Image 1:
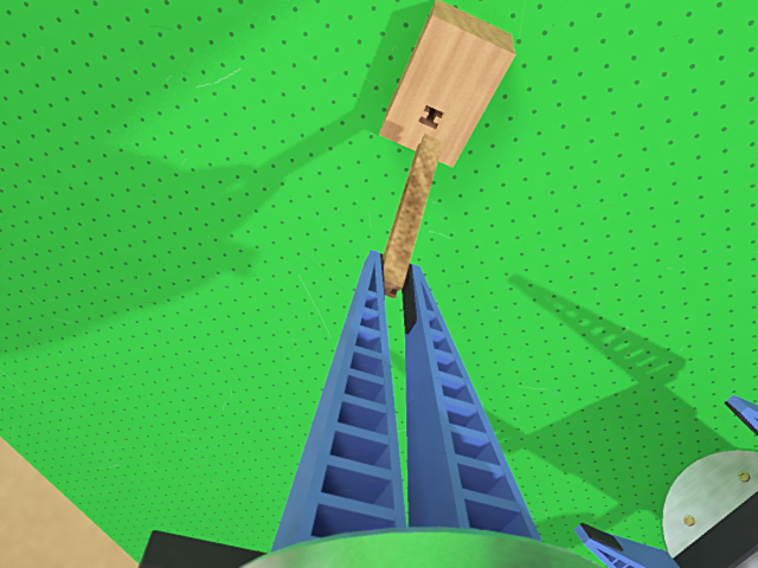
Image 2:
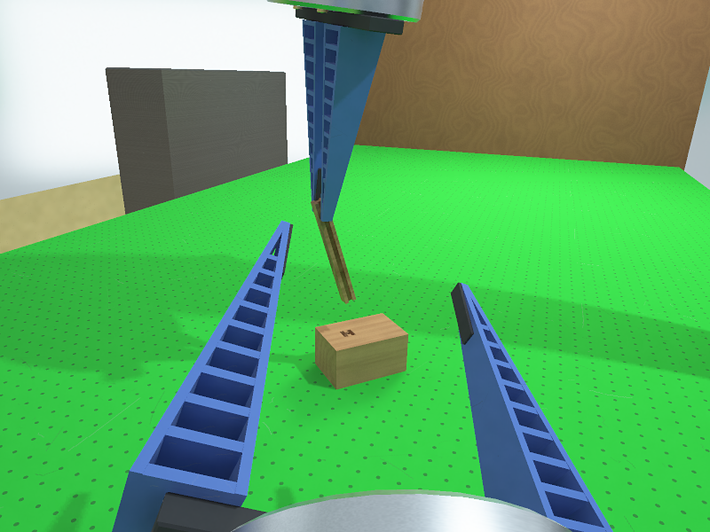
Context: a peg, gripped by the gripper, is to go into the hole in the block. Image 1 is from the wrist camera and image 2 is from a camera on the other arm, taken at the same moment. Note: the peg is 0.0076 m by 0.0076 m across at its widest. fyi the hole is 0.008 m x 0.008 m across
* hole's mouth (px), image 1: (431, 117)

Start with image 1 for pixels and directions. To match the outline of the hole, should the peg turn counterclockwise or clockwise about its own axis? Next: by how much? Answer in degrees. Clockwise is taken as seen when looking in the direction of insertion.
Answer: counterclockwise, 1°

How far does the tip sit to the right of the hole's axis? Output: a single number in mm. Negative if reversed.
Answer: 1.0
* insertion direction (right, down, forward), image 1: [0.14, -0.59, 0.79]
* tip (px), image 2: (348, 299)
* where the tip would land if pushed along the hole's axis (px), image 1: (433, 118)
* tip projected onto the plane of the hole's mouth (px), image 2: (348, 333)
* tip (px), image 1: (429, 144)

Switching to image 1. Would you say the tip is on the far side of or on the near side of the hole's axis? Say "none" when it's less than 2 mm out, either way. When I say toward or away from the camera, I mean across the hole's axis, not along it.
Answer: none
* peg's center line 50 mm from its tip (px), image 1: (401, 241)

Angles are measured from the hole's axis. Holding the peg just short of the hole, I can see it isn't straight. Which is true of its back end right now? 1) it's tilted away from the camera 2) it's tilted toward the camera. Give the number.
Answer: 1
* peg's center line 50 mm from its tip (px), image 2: (327, 231)
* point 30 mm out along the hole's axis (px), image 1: (426, 148)
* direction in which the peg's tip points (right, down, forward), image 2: [0.25, 0.86, 0.45]

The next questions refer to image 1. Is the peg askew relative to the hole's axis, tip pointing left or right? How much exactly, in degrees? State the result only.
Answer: right, 6°
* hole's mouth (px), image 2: (347, 333)
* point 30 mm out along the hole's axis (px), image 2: (348, 291)
